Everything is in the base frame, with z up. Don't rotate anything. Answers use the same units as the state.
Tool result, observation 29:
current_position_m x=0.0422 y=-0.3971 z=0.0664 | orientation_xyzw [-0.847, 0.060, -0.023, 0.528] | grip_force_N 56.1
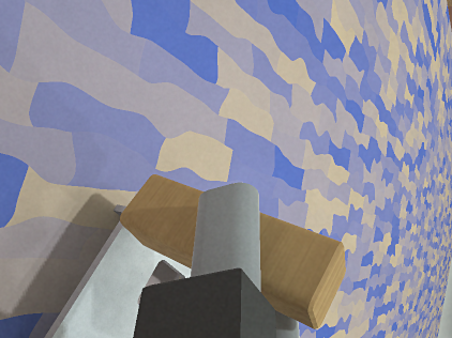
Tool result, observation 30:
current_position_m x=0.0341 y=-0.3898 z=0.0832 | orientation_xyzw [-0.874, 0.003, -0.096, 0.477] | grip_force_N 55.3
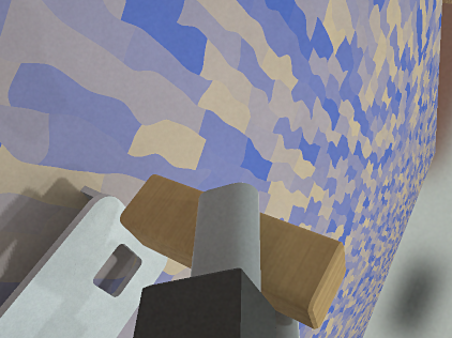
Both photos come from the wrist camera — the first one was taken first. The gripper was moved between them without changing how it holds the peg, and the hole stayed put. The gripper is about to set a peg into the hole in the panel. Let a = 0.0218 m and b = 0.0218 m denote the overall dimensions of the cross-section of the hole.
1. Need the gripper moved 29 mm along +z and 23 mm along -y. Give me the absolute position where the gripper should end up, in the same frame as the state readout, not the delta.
x=0.0341 y=-0.4128 z=0.1122
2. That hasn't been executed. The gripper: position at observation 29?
x=0.0422 y=-0.3971 z=0.0664
